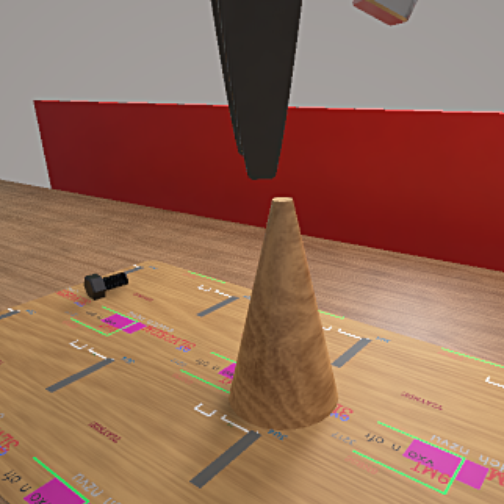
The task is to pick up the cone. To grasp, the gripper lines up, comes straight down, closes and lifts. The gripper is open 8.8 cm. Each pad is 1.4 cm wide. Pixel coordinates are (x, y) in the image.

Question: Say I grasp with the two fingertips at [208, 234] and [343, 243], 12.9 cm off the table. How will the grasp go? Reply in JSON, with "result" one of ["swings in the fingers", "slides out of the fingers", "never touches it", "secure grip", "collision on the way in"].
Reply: {"result": "slides out of the fingers"}
